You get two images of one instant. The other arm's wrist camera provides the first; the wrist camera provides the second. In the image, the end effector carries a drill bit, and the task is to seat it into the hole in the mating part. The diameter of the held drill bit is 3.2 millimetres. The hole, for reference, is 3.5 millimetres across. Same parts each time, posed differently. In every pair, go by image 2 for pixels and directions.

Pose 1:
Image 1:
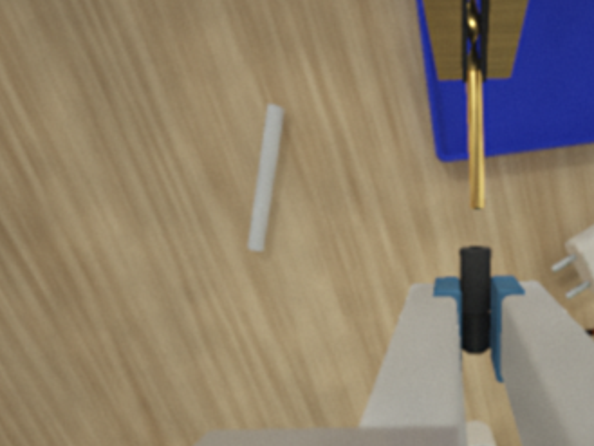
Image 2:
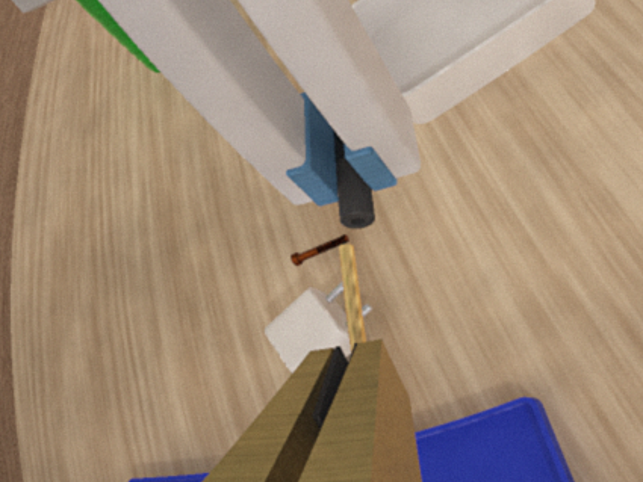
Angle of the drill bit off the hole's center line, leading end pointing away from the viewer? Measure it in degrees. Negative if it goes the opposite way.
2
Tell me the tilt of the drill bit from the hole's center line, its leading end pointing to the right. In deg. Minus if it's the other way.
-1
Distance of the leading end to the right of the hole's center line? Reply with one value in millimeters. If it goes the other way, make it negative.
-3
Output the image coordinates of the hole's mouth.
(357, 221)

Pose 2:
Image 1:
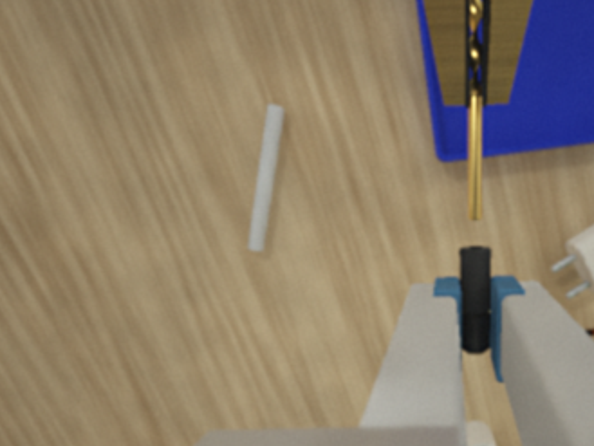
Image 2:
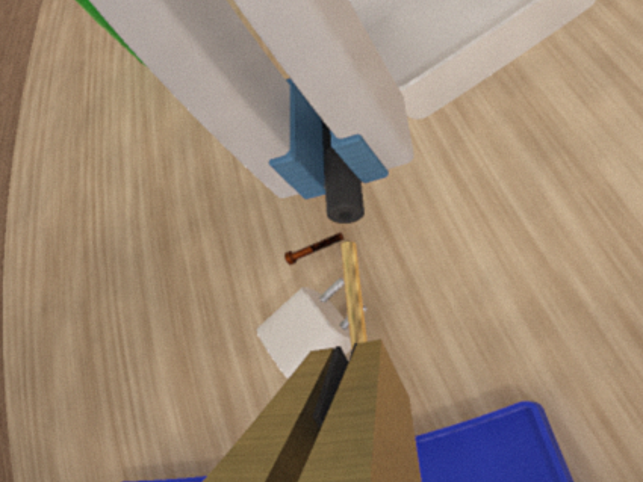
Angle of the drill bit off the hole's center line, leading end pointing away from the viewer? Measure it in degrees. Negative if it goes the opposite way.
0
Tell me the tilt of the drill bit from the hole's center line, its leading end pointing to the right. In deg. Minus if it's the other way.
0
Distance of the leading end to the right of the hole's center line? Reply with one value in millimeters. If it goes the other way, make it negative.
0
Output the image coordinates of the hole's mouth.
(345, 215)

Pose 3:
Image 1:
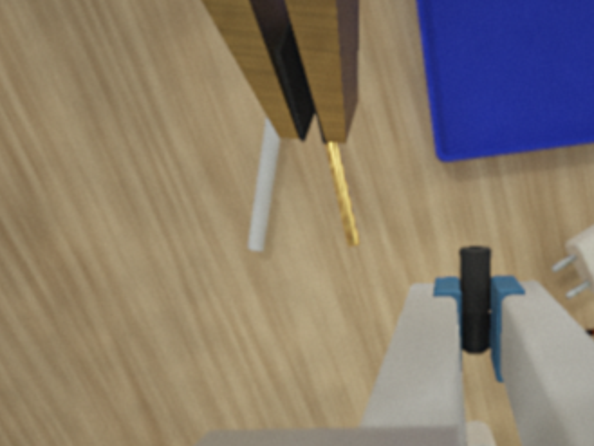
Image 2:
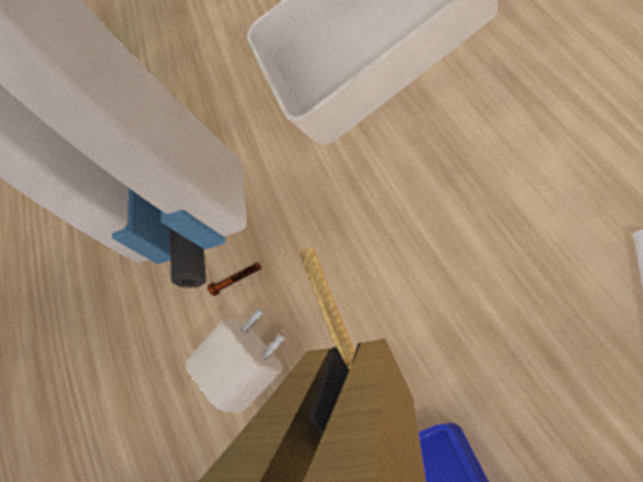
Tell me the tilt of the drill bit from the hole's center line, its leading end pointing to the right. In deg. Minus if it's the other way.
-9
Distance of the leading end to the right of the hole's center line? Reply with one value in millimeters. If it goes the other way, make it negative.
26
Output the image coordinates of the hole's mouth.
(188, 281)

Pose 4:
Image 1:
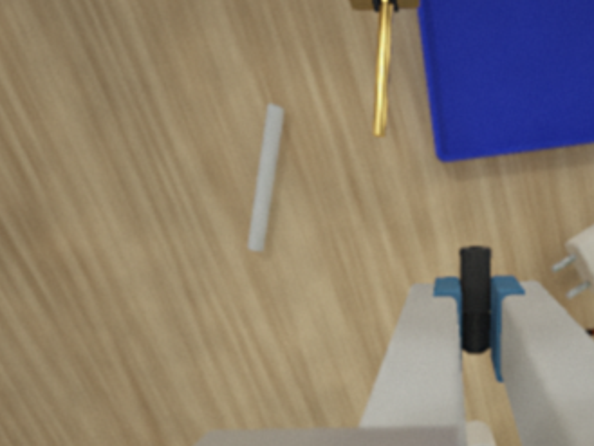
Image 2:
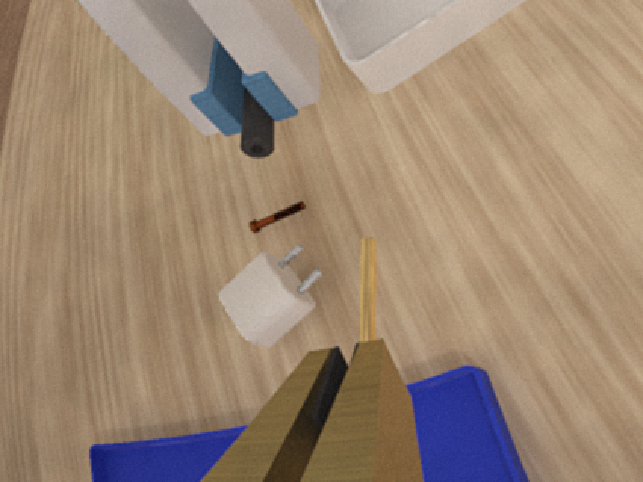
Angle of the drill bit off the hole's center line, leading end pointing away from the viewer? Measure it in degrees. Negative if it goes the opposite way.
-3
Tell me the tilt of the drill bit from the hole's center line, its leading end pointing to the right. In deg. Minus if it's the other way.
7
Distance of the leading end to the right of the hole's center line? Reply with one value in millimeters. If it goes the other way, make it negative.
24
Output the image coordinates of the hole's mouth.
(257, 149)

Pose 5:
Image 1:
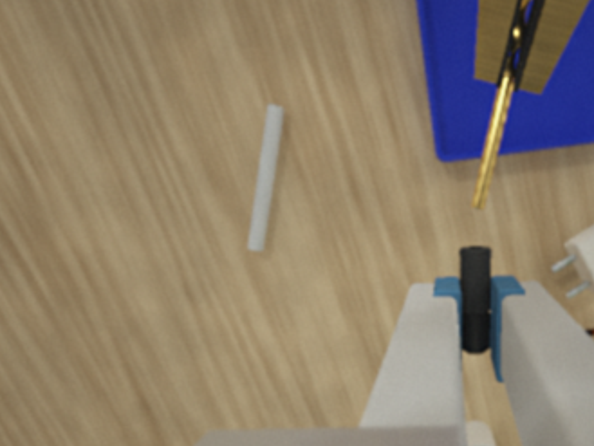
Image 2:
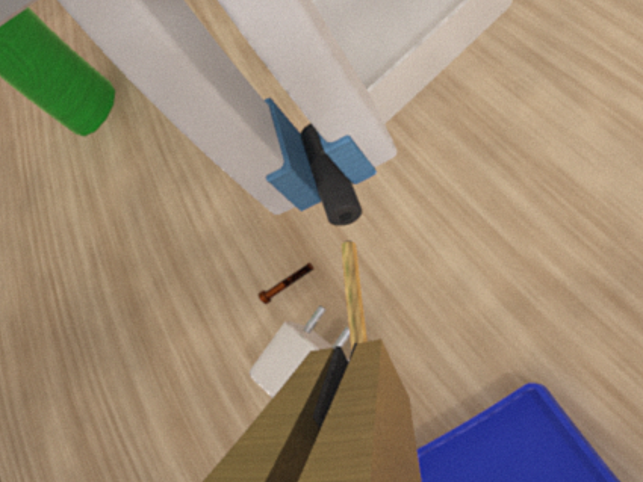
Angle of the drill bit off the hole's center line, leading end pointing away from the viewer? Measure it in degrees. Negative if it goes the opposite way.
-2
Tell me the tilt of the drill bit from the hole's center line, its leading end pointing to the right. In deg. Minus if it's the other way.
13
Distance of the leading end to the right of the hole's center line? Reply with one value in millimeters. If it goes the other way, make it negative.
-2
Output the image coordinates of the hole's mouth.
(345, 216)
